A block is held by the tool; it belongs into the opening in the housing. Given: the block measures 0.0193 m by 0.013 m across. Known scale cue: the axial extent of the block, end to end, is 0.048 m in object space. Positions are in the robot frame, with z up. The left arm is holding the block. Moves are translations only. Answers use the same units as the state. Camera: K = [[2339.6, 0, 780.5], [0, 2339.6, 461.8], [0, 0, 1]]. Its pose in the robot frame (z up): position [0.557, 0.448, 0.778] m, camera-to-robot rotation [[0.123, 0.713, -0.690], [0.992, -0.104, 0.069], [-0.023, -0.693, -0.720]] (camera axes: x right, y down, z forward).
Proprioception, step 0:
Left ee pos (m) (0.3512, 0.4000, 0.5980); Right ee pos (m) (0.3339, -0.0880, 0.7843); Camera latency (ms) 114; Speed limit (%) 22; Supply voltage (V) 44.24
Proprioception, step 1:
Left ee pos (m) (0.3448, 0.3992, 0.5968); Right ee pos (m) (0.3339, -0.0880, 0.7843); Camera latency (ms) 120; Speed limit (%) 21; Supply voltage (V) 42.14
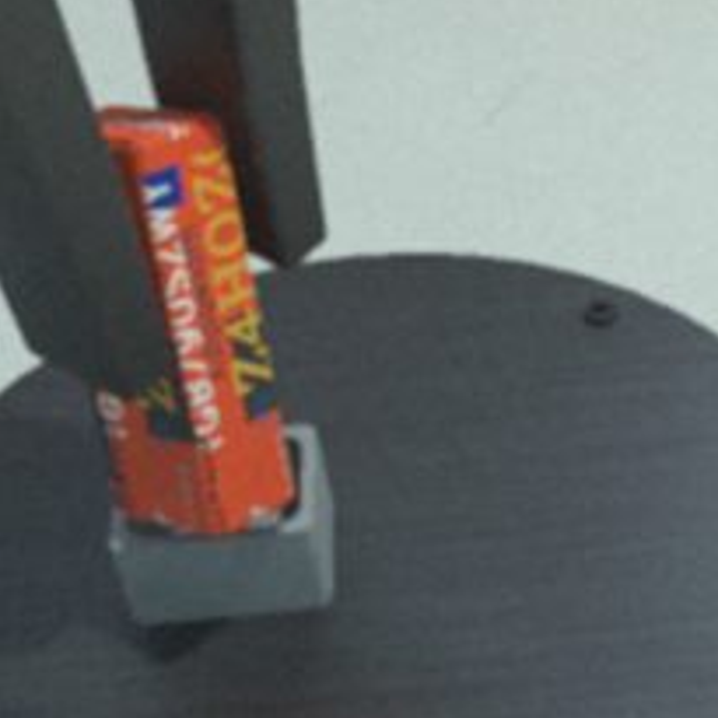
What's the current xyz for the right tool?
(0.3339, -0.0880, 0.7843)

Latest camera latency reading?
120 ms

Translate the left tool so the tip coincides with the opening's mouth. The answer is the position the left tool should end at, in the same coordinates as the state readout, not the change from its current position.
(0.3371, 0.3990, 0.5928)
